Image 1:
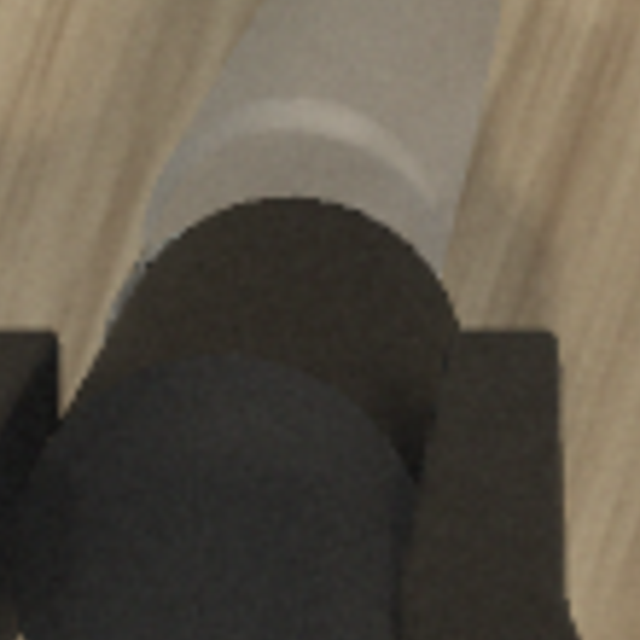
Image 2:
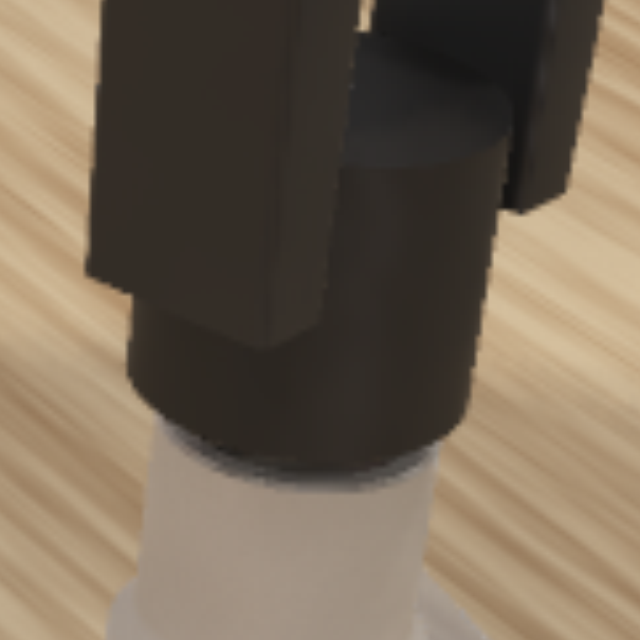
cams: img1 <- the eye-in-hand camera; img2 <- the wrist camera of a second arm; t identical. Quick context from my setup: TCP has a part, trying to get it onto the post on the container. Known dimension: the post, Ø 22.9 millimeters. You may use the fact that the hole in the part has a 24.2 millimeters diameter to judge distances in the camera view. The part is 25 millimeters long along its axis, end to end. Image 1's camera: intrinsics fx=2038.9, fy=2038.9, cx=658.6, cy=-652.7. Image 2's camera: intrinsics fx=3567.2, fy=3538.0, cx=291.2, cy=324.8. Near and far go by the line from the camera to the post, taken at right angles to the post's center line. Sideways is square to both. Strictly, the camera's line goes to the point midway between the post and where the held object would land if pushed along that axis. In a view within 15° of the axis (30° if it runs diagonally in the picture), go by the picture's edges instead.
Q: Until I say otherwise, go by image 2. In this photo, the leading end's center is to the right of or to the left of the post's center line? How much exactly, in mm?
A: left, 0.6 mm
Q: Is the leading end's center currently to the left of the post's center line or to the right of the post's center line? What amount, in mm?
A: left, 0.6 mm
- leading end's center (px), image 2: (297, 382)
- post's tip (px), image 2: (299, 418)
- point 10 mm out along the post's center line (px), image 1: (217, 429)
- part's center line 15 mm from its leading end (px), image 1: (249, 481)
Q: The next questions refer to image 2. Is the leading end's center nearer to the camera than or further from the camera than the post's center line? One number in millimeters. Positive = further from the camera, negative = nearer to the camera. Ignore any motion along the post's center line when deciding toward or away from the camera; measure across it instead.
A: -4.9
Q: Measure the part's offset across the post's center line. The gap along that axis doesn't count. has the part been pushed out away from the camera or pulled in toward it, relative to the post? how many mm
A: pulled in toward the camera, 4.9 mm
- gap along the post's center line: 5.7 mm
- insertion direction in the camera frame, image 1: [0.00, 0.00, 1.00]
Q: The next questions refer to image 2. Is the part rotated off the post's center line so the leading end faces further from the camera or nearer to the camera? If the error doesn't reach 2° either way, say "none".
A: none
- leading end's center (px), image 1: (289, 371)
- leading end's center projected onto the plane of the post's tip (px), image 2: (288, 445)
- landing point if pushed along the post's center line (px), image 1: (302, 334)
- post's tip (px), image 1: (245, 362)
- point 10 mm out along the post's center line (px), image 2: (314, 306)
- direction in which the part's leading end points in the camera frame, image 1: [0.00, 0.00, 1.00]
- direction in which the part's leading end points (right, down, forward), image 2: [-0.12, 0.89, 0.44]
